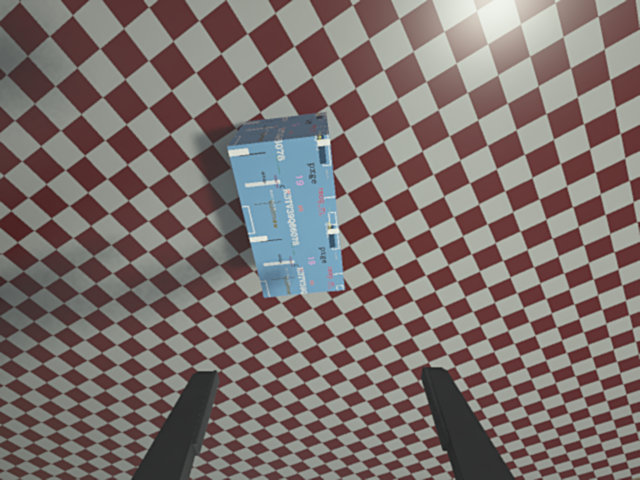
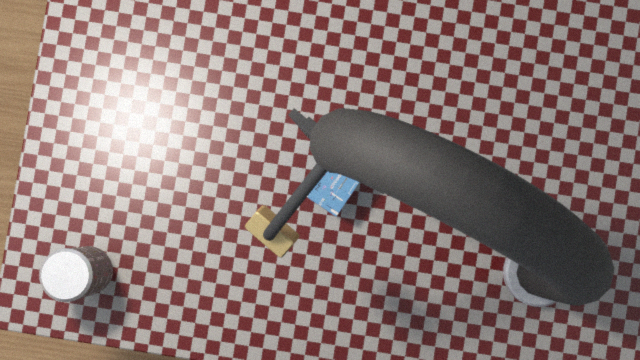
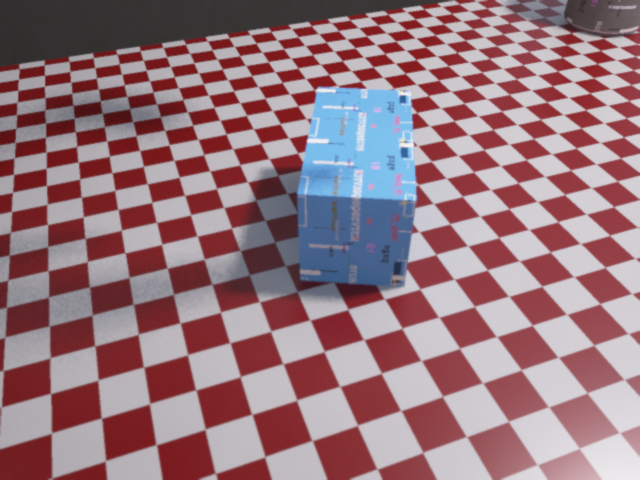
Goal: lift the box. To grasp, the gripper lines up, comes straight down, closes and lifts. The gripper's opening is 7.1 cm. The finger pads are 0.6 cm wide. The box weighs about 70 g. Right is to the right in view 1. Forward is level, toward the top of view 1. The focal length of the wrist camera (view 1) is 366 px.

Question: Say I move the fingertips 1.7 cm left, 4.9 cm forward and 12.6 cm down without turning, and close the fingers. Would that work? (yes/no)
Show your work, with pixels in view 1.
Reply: Open fingertips: (226, 138) and (349, 136)
Their height above the table: 2.7 cm
Way in: clear.
The fingers overlap it by 2.8 cm from their tips.
Width at the pads: 5.2 cm
Once gripped, the pads press on it about 5° from head-on.
Weight: about 70 g
Center of mass: (294, 205), 4.4 cm horizontally from the middle of where it's gripped
The pads can hold that.
Answer: yes

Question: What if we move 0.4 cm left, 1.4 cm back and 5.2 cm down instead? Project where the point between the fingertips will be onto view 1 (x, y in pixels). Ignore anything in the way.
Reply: (311, 305)

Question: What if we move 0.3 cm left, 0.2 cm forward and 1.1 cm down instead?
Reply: (311, 345)

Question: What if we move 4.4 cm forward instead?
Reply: (320, 271)

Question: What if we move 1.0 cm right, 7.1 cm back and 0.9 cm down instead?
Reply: (340, 458)

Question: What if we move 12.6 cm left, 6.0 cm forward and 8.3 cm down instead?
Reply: (42, 138)

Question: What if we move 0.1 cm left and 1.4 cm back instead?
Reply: (318, 399)

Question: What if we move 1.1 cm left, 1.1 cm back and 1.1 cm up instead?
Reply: (288, 421)
